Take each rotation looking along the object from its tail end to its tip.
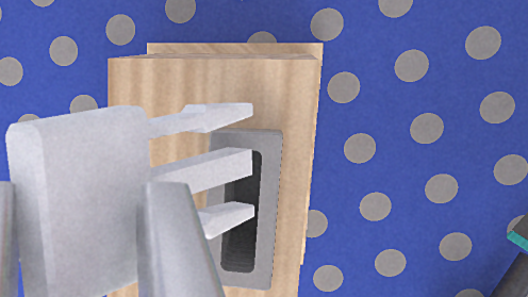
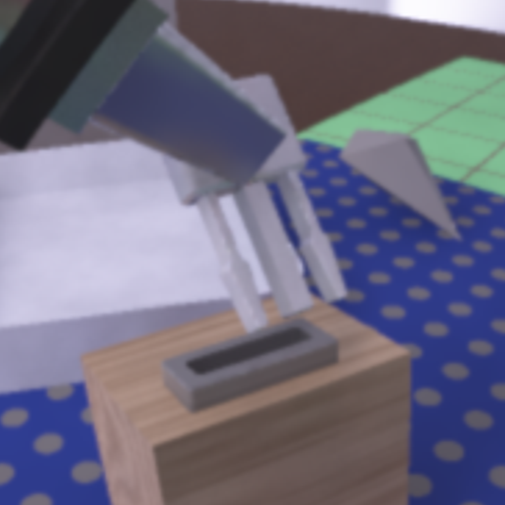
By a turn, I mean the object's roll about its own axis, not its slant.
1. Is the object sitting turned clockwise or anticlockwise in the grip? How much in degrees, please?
Anticlockwise, 8°
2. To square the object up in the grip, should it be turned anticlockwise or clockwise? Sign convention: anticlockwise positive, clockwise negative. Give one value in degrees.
-8
